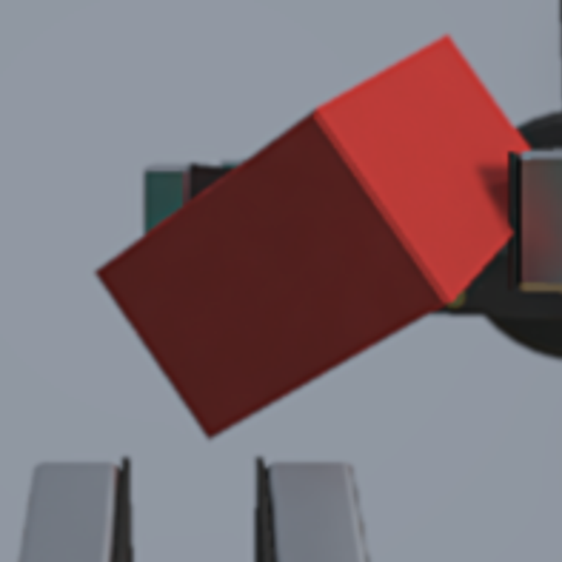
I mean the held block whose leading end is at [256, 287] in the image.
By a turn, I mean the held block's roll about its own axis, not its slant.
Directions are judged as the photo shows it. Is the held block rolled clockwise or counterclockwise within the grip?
Counterclockwise
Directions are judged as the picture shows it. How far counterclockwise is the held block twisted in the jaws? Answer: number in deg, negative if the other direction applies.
30
